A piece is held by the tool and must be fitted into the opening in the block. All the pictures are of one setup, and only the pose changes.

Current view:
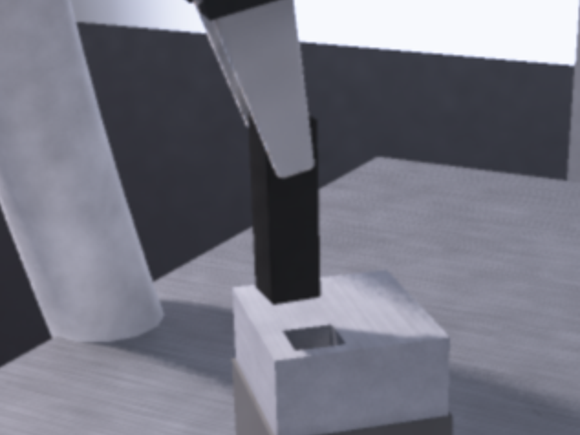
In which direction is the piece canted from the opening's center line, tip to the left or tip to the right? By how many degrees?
0 degrees

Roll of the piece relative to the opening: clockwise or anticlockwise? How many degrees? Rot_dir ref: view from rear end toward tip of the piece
Anticlockwise, 7 degrees

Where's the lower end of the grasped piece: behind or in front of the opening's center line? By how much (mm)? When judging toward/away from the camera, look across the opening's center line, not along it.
Behind, 1.5 mm

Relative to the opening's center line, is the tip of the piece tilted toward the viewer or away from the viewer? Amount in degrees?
0 degrees

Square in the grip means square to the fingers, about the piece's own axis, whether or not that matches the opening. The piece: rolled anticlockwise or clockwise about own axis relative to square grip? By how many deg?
Anticlockwise, 7 degrees
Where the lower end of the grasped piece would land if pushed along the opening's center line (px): (289, 336)
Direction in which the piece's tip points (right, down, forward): [0.00, 0.92, 0.40]
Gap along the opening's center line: 19.2 mm

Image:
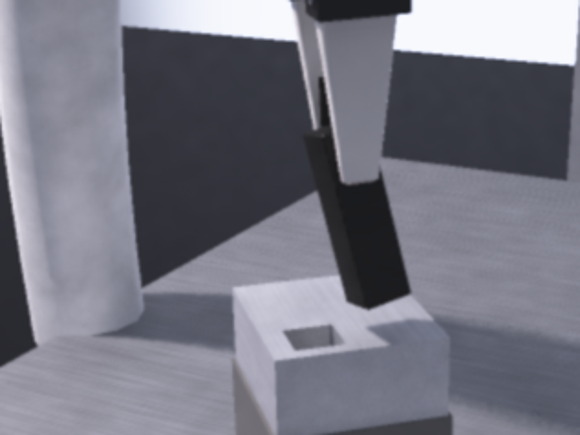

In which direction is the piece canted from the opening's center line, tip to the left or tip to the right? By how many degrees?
Right, 14 degrees

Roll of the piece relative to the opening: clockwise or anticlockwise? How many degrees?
Anticlockwise, 9 degrees

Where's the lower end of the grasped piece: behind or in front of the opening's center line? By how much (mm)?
Behind, 7.5 mm

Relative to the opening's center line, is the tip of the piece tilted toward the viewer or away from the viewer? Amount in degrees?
Toward, 6 degrees

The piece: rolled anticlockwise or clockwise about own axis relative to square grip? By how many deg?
Anticlockwise, 11 degrees
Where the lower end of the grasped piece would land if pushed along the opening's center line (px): (379, 329)
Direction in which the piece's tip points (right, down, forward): [0.24, 0.92, 0.30]
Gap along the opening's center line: 13.6 mm

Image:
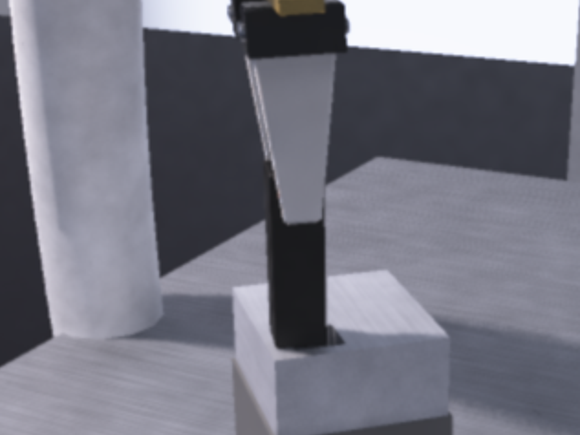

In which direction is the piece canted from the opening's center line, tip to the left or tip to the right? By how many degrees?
0 degrees

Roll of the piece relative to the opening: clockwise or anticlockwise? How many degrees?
Clockwise, 6 degrees

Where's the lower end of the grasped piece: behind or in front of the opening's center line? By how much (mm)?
In front, 0.3 mm

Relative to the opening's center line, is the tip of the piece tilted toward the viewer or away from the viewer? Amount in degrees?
0 degrees

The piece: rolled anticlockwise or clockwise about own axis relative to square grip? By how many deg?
0 degrees
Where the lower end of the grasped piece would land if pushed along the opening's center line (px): (298, 338)
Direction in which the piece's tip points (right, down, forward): [0.00, 0.92, 0.40]
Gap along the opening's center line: 0.1 mm

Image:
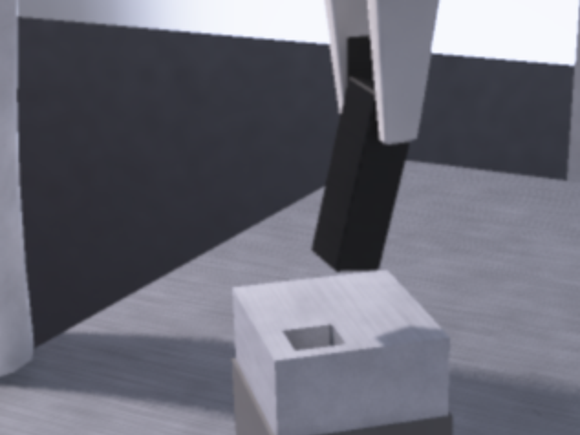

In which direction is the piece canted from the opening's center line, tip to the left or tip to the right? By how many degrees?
Left, 13 degrees

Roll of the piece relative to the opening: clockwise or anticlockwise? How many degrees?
Anticlockwise, 14 degrees

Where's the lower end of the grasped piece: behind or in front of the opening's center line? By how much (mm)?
Behind, 3.8 mm

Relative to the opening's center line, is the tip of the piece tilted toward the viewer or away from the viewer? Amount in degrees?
Away, 2 degrees

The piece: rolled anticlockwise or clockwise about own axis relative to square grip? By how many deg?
Anticlockwise, 2 degrees
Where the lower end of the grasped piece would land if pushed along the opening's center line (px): (345, 333)
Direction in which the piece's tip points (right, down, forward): [-0.22, 0.89, 0.41]
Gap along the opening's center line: 31.7 mm

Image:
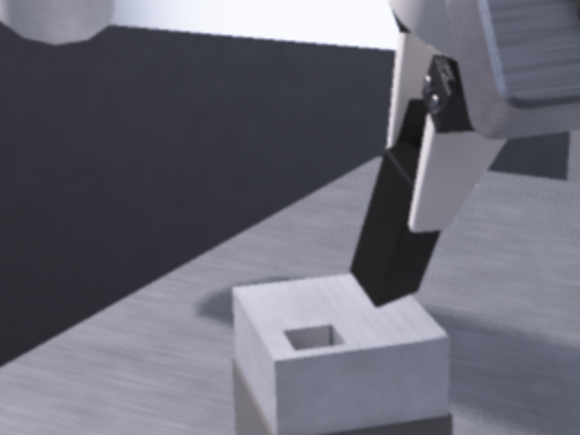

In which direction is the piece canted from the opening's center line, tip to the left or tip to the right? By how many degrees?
Left, 10 degrees

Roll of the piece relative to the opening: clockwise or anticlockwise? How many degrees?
Anticlockwise, 18 degrees

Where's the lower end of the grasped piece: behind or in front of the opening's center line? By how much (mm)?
In front, 2.8 mm

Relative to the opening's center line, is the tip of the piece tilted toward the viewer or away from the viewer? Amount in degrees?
Away, 32 degrees

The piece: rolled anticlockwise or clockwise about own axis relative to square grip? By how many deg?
Anticlockwise, 18 degrees
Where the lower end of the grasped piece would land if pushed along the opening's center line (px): (383, 339)
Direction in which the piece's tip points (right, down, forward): [-0.19, 0.55, 0.81]
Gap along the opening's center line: 25.6 mm

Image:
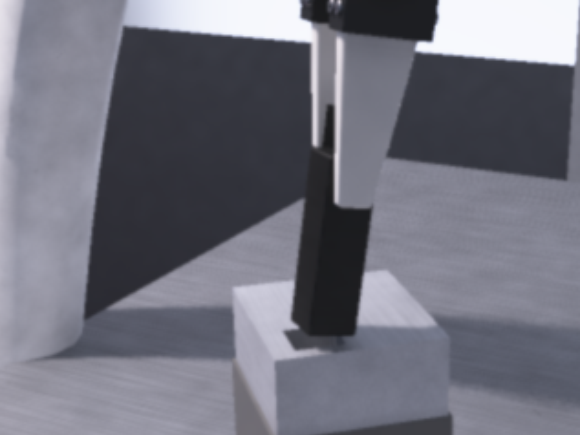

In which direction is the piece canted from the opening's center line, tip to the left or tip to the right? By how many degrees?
Left, 8 degrees

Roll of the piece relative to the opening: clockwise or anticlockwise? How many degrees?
Anticlockwise, 7 degrees

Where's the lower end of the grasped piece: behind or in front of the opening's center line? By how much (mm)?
Behind, 0.5 mm

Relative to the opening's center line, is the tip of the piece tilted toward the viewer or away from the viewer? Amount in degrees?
Toward, 6 degrees

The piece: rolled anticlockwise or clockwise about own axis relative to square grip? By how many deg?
Anticlockwise, 6 degrees
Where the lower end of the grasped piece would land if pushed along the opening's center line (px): (322, 336)
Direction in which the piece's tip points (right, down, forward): [-0.13, 0.95, 0.29]
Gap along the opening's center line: 3.5 mm
